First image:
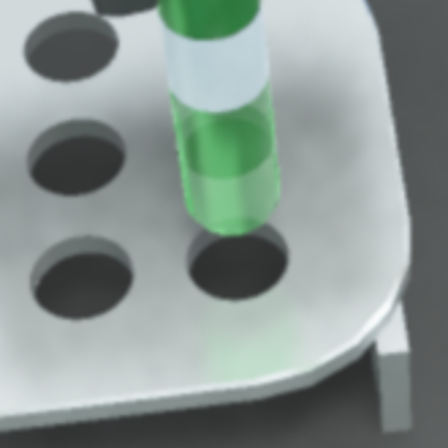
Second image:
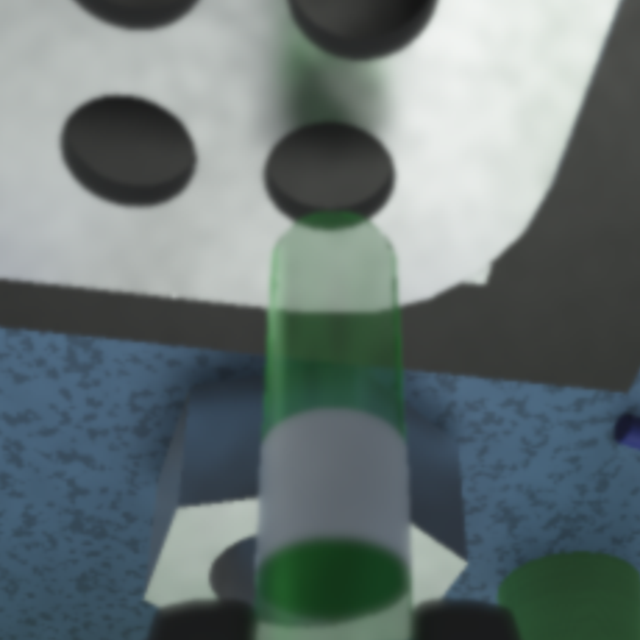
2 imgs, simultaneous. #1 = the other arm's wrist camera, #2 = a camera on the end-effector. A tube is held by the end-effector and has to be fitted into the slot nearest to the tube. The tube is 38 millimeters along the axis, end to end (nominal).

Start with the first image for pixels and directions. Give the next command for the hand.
It's lined up and straight, so guide it straight in.
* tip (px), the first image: (233,200)
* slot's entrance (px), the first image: (237,258)
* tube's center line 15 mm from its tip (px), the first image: (221,101)
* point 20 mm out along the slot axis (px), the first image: (221,132)
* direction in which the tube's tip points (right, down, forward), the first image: [0.02, 0.66, 0.75]
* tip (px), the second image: (333,255)
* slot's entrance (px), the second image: (329,178)
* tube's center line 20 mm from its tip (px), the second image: (333,466)
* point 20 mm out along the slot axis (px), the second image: (328,361)
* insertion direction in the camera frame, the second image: [0.00, -0.81, 0.59]
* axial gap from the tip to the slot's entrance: 0.9 cm
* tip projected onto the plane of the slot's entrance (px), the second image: (334,177)
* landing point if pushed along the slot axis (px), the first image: (240,256)
